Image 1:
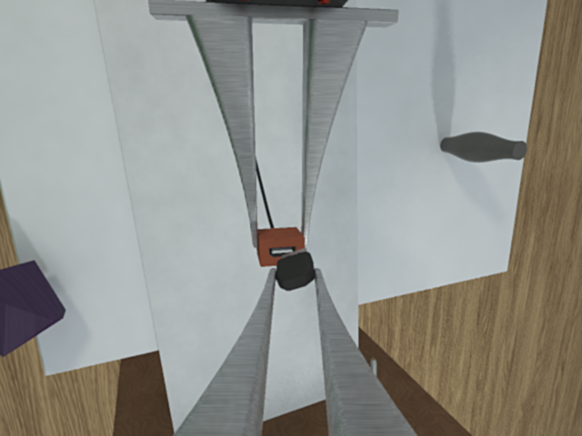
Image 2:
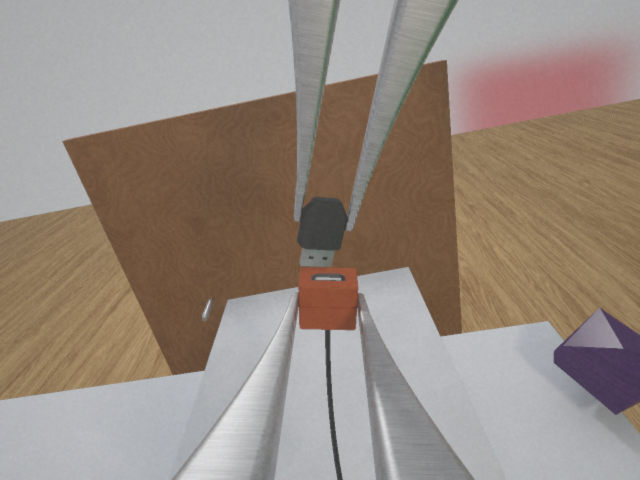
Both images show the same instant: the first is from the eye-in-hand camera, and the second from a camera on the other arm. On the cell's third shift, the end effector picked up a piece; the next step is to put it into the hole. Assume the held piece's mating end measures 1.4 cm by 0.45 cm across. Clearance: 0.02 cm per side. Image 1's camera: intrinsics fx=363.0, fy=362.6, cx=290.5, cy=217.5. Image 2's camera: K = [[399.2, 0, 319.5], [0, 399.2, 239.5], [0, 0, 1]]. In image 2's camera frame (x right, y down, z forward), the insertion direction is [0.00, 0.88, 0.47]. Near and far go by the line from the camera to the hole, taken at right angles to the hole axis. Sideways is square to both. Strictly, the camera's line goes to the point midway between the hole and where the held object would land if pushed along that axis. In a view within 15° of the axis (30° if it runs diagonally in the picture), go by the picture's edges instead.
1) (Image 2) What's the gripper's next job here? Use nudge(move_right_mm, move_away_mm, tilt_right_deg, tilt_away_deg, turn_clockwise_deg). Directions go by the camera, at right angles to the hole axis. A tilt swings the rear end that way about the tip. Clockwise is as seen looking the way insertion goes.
nudge(6.0, -0.1, -10, -8, 19)
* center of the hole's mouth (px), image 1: (282, 251)
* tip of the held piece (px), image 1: (295, 254)
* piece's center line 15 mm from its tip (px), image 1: (295, 268)
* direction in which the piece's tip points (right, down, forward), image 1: [0.01, -0.36, 0.93]
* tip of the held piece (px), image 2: (314, 264)
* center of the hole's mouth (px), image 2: (328, 277)
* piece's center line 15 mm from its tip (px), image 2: (321, 232)
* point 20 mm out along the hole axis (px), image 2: (329, 237)
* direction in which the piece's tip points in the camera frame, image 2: [-0.19, 0.92, 0.34]
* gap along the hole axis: 0.0063 m
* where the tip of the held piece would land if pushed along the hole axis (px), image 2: (314, 276)
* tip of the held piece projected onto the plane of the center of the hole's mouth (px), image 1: (293, 251)
